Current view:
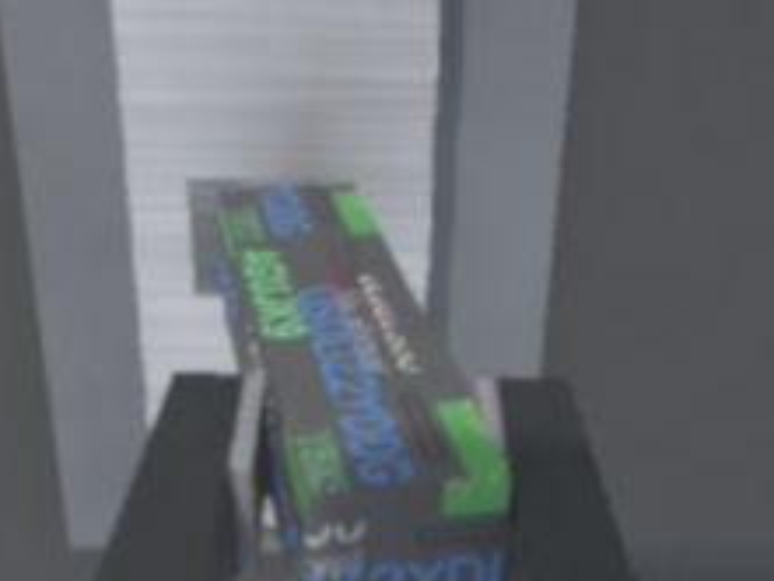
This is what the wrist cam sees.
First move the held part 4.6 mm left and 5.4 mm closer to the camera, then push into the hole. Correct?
No. That move goes the wrong way. Swing the held part's back end 12° left and 3° farther from the camera, pivoting on its tip. Shift the held part 4.6 mm left and 5.4 mm farther from the camera. Then slide it straight in.
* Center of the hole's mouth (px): (253, 240)
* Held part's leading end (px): (287, 250)
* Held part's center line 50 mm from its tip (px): (366, 461)
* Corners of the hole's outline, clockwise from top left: (186, 178), (316, 180), (317, 299), (193, 297)
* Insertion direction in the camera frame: [0.02, -0.55, 0.83]
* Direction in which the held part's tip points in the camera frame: [-0.19, -0.54, 0.82]
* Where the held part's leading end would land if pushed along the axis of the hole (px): (293, 210)
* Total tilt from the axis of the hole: 12°
